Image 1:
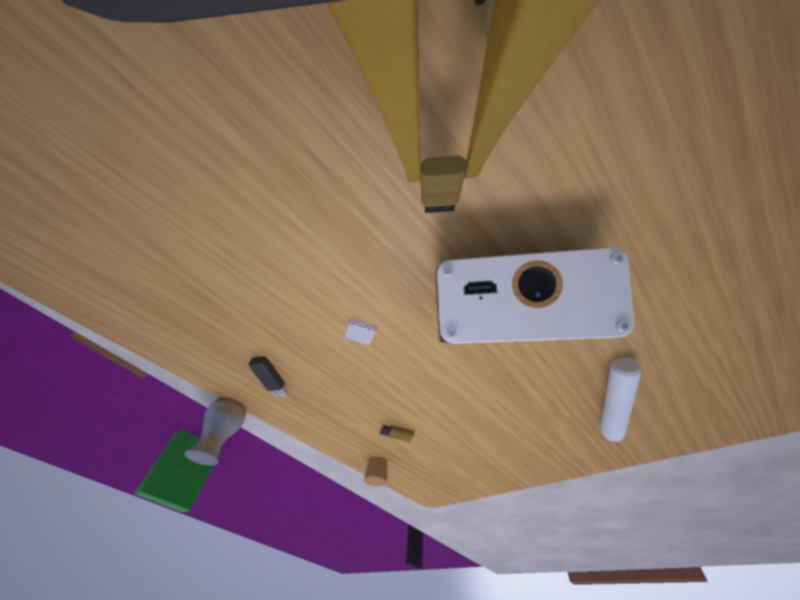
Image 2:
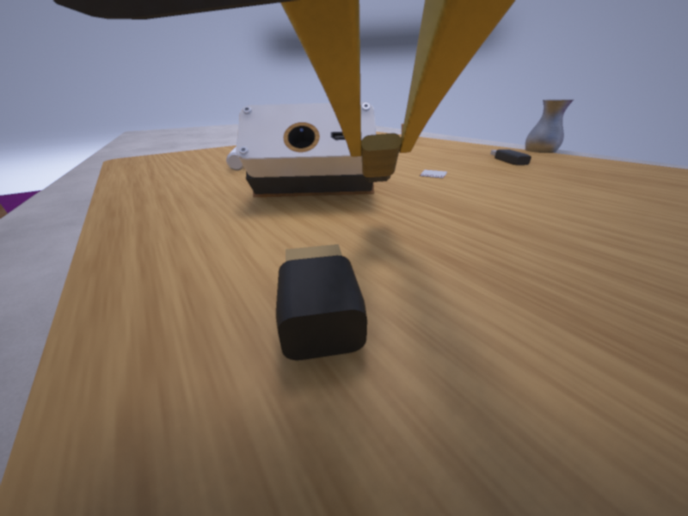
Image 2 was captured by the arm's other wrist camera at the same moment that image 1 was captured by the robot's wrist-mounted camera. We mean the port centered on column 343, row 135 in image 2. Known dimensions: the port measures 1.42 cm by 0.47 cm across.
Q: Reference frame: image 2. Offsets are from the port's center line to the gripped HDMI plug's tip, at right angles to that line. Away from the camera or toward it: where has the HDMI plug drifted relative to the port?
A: Toward it

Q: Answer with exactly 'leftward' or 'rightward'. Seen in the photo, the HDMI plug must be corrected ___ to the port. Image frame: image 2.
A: leftward

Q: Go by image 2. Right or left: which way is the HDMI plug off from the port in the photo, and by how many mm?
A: Right, 22.3 mm

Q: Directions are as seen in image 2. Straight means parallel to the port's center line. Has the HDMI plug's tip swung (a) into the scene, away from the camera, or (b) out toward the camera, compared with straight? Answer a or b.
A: a

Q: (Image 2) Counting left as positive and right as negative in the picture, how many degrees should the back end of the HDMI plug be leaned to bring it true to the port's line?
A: -4°
